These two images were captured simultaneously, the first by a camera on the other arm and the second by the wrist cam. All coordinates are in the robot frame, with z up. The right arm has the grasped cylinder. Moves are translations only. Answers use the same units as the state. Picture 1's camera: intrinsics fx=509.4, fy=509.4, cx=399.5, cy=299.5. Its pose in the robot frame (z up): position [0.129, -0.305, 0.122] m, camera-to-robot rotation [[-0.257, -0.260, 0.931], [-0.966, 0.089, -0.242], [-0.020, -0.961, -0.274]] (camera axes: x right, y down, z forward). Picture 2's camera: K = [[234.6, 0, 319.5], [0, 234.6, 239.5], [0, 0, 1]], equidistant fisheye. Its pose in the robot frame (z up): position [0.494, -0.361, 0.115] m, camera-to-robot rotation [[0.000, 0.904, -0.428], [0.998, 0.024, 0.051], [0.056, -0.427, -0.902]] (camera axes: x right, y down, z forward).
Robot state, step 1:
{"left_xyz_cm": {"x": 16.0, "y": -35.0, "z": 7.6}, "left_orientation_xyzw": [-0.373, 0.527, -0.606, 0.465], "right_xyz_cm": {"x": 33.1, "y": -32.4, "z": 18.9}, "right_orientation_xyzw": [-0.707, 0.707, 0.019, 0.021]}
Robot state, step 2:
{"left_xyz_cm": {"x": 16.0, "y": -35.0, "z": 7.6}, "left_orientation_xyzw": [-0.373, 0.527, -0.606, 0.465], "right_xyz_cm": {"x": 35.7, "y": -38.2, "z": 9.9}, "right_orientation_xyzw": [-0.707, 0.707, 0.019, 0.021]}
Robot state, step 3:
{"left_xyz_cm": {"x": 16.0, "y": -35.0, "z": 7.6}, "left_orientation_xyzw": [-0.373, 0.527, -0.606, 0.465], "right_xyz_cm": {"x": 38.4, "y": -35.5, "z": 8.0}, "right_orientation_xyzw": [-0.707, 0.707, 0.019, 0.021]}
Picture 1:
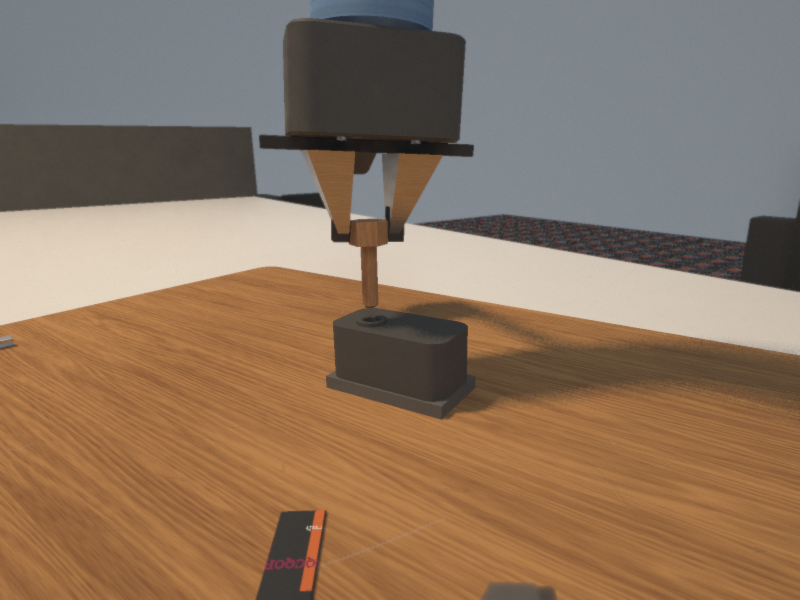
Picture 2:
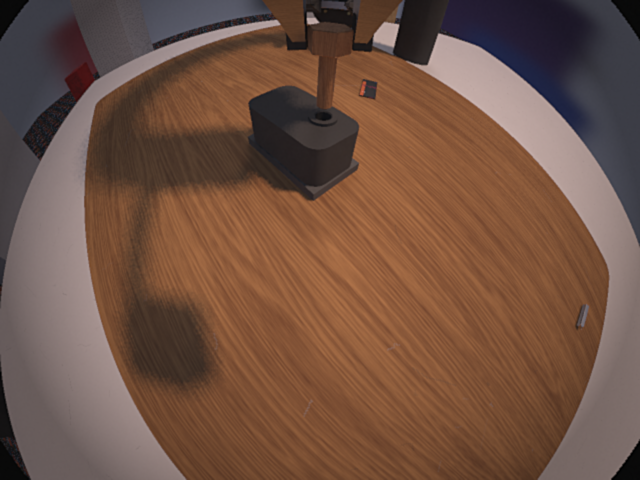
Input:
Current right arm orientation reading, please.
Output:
[-0.707, 0.707, 0.019, 0.021]
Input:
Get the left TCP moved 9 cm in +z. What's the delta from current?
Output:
{"x": 0.0, "y": 0.0, "z": 9.0}
